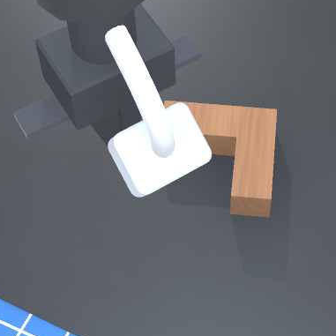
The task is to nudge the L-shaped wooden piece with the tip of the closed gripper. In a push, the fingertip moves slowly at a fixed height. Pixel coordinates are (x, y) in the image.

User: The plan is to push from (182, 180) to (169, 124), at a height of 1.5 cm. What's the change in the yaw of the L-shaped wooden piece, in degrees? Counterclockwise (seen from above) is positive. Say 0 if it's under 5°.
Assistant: -21
